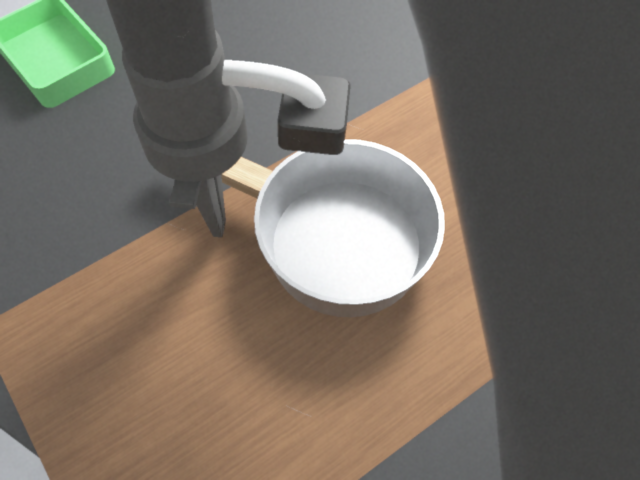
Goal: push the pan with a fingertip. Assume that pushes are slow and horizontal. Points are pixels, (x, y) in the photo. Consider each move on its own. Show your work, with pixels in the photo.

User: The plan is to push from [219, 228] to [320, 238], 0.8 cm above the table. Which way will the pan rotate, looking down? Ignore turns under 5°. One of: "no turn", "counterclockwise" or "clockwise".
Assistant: Center of mass: [340, 232]
Looking along the push, its line passes 0.2 cm right of the center of mass.
That leaves almost no lever to turn it.
Answer: no turn

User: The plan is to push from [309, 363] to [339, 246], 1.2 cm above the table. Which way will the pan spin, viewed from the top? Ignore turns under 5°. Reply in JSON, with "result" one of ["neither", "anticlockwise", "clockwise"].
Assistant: Center of mass: [340, 232]
Looking along the push, its line passes 0.2 cm right of the center of mass.
That leaves almost no lever to turn it.
Answer: {"result": "neither"}

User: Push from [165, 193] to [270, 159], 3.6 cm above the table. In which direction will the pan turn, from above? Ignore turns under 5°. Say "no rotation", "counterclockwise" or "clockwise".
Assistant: Center of mass: [340, 232]
Looking along the push, its line passes 7.8 cm left of the center of mass.
Pushing on the left turns it clockwise.
Answer: clockwise

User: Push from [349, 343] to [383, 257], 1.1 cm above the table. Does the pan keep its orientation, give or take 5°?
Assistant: Center of mass: [340, 232]
Looking along the push, its line passes 4.0 cm right of the center of mass.
Pushing on the right turns it counterclockwise.
Answer: No

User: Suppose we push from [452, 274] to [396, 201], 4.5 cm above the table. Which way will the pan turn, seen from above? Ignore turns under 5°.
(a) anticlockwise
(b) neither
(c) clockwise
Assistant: Center of mass: [340, 232]
Looking along the push, its line passes 4.4 cm right of the center of mass.
Pushing on the right turns it counterclockwise.
Answer: a
